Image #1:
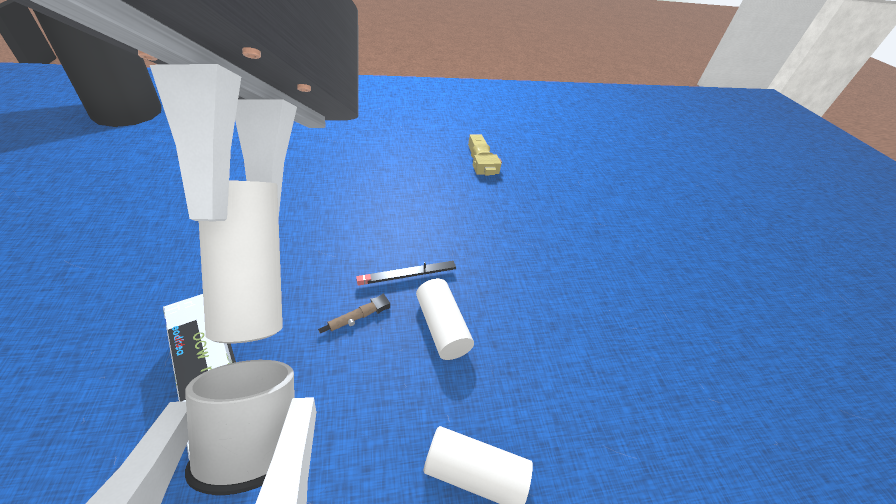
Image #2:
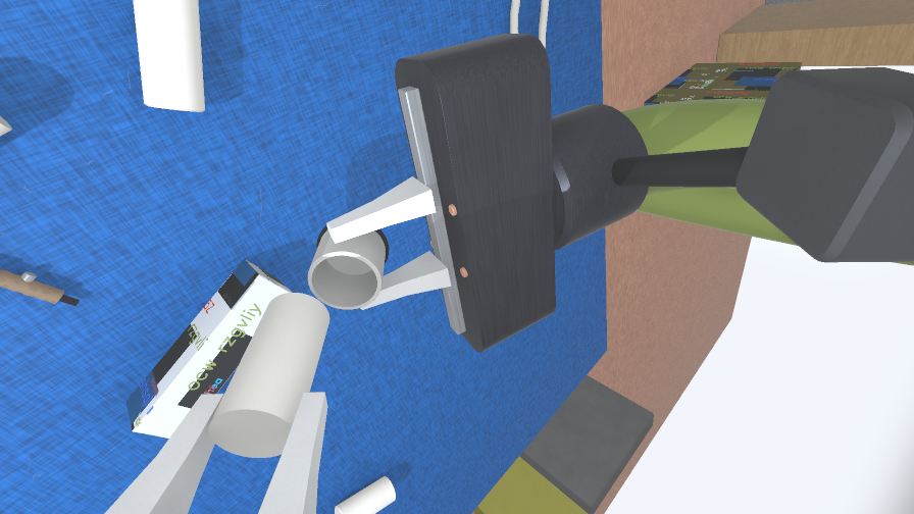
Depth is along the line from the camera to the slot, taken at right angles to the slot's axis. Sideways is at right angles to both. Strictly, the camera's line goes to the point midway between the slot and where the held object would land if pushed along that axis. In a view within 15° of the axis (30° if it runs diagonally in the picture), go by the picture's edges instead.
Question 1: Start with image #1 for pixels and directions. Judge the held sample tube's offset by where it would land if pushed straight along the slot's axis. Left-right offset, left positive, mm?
-1.6 mm
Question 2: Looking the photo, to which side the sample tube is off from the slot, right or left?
Right
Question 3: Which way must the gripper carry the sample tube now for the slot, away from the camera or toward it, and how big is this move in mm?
Toward the camera, 21.2 mm.
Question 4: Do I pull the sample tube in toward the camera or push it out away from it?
Pull it in toward the camera, 21.2 mm.
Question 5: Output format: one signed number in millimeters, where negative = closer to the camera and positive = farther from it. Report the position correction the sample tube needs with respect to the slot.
-21.2
